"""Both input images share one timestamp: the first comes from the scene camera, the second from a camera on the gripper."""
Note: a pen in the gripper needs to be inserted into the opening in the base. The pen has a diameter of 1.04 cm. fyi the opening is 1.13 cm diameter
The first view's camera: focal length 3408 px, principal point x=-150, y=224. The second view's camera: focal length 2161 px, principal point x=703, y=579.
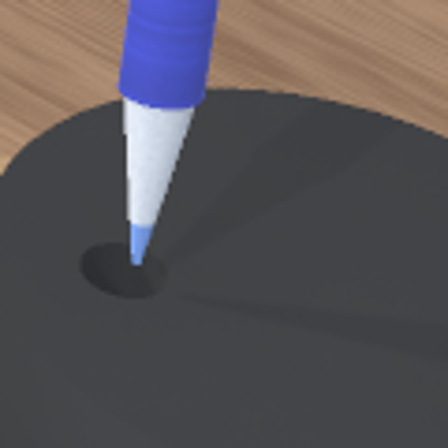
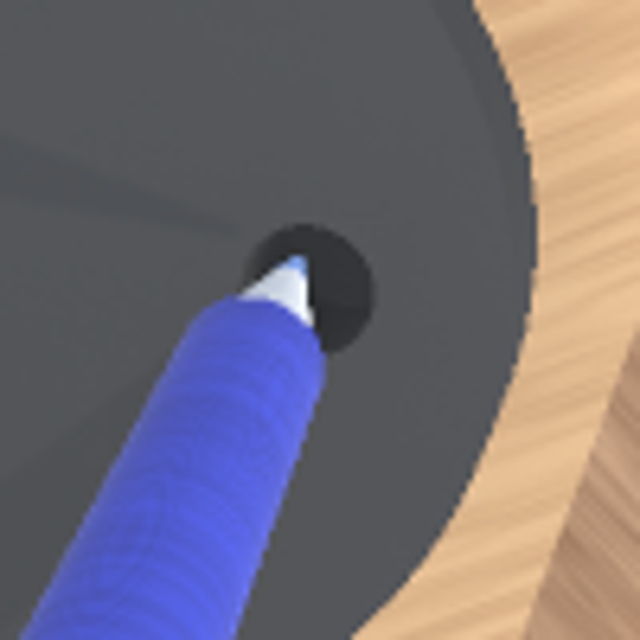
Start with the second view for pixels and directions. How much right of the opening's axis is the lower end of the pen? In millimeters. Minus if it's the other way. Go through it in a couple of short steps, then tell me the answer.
Leading end at x=296, y=262, opening at x=307, y=291
Gap along the axis ≈ 3.5 mm
Pushed straight in, it lands at x=304, y=255
Its miss has a component of 1.2 px left
Scale that way ≈ 11.84 px/mm
Offset = 1.2 / 11.84 = 0.1 mm
=> -0.1

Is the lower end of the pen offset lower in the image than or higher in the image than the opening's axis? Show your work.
Leading end at x=296, y=262, opening at x=307, y=291
Gap along the axis ≈ 3.5 mm
Pushed straight in, it lands at x=304, y=255
Its miss has a component of 36.1 px up in the image
Scale that way ≈ 11.81 px/mm
Offset = 36.1 / 11.81 = 3.1 mm
=> Higher

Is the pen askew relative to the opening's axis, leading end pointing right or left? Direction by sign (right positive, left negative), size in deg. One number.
-2

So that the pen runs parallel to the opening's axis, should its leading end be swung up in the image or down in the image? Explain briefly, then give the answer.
Leading end at x=296, y=262
50 mm back along its center line: x=184, y=517
If it were straight, that would be at x=149, y=398
The difference has a component of 121.7 px down in the image
At about 15.87 px/mm, that's 121.7 / 15.87 = 7.7 mm
Its tail end leans asin(7.7 / 50) = 9° that way, so its leading end points up in the image
=> Down
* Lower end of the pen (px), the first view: x=136, y=262
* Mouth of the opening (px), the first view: x=124, y=270
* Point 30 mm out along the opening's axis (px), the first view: x=172, y=70
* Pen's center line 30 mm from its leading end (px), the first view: x=168, y=41
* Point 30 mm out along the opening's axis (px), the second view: x=234, y=366
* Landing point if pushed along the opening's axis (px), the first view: x=130, y=285
